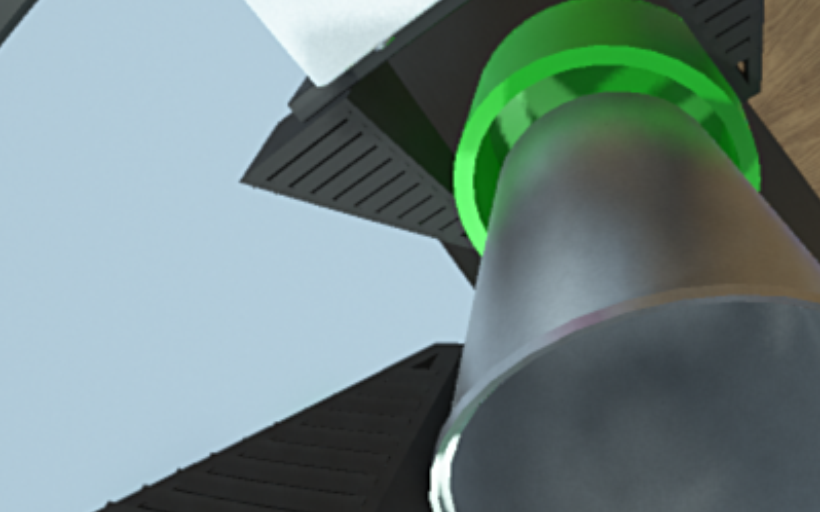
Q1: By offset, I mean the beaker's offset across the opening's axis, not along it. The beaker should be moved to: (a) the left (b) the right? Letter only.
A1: a

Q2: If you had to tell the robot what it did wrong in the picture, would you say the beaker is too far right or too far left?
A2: I'd say it's too far right.

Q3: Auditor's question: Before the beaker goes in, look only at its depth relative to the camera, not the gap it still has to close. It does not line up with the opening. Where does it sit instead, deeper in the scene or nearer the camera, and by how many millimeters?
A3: Nearer the camera, 1 mm

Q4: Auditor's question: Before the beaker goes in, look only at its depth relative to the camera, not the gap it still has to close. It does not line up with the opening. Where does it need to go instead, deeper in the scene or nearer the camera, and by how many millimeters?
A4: Deeper in the scene, 1 mm

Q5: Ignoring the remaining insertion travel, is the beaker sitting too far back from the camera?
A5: No.

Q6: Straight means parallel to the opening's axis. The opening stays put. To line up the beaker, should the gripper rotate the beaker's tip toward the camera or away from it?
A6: Rotate the tip 3° away from the camera.

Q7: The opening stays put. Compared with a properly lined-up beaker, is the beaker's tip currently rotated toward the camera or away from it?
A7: The tip is rotated 3° toward the camera.

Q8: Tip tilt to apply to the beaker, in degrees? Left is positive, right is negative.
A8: -7°
